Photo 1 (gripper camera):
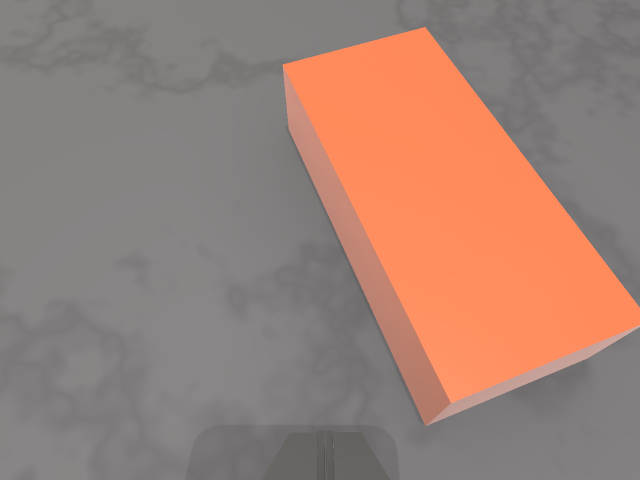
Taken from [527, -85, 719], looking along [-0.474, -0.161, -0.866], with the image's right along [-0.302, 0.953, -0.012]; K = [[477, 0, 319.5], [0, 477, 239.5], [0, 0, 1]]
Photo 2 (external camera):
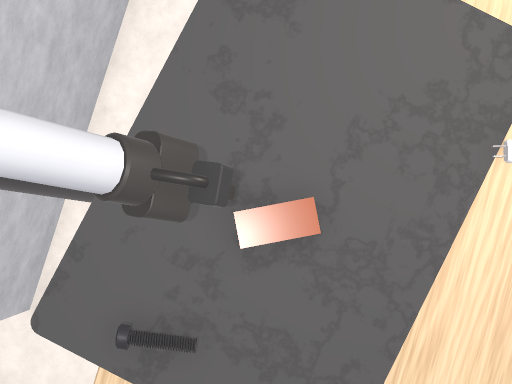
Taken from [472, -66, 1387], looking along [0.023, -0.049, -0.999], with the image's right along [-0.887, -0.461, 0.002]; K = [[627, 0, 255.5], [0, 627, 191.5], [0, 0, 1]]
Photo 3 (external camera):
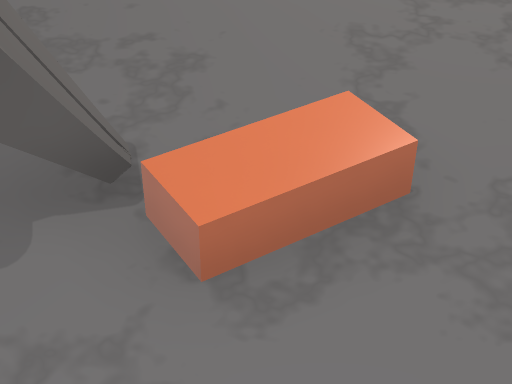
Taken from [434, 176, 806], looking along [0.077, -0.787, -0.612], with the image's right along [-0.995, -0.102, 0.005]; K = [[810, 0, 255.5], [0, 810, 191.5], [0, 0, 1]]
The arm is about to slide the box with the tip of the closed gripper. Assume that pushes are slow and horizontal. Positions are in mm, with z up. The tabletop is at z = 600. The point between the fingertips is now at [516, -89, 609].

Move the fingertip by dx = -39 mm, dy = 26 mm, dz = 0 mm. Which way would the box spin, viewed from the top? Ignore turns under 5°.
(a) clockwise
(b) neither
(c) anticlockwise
c
